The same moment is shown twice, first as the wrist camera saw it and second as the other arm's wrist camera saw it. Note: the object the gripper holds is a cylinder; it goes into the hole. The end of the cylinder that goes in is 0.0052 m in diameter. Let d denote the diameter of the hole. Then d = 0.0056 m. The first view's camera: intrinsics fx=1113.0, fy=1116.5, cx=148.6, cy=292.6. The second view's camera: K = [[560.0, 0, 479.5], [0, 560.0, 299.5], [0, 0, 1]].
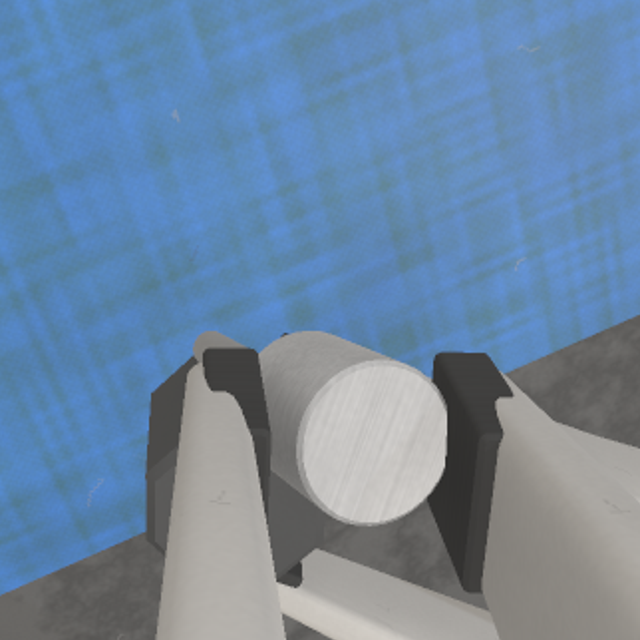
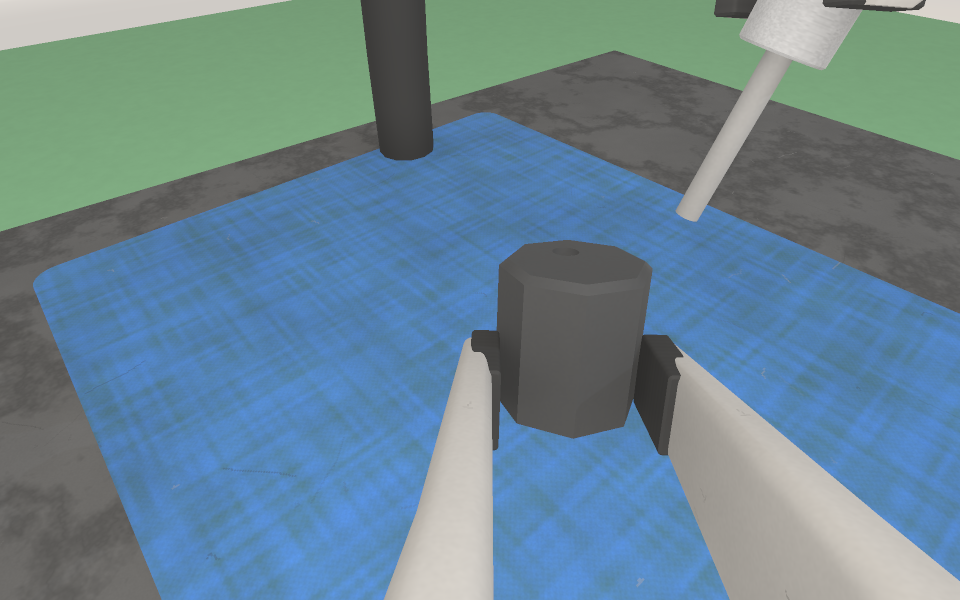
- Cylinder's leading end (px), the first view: [210, 348]
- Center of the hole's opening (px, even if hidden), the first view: [202, 509]
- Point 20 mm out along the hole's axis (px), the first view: [204, 582]
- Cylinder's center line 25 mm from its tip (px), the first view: [272, 384]
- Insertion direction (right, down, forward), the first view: [0.03, -0.33, 0.94]
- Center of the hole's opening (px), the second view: [565, 251]
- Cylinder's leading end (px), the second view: [686, 215]
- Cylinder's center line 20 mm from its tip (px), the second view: [735, 130]
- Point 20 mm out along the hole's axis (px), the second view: [573, 154]
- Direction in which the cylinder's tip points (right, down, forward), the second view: [-0.30, 0.79, 0.54]
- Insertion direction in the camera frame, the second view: [-0.02, 0.92, 0.39]
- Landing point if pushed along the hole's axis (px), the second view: [682, 239]
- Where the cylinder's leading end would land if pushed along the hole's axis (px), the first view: [209, 334]

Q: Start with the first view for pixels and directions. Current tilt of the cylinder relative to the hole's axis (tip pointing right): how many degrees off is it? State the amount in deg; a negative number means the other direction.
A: -17

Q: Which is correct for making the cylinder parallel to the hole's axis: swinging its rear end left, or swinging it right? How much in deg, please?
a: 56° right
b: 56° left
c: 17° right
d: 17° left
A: d

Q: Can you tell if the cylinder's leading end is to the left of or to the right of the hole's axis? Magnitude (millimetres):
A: 2.2 mm right

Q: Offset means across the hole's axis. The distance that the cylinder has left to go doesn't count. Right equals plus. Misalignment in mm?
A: 2.2 mm

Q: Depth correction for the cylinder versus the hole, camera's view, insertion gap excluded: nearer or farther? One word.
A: farther

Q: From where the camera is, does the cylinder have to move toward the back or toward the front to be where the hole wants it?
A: back

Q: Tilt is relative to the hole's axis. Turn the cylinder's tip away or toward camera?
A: toward

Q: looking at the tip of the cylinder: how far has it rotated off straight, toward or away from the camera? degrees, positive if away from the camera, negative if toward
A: +11°

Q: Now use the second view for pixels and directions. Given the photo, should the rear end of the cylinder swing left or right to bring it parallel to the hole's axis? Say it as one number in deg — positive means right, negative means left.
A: -19

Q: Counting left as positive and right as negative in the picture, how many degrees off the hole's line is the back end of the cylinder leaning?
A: -19°

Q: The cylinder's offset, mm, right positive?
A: 24.3 mm
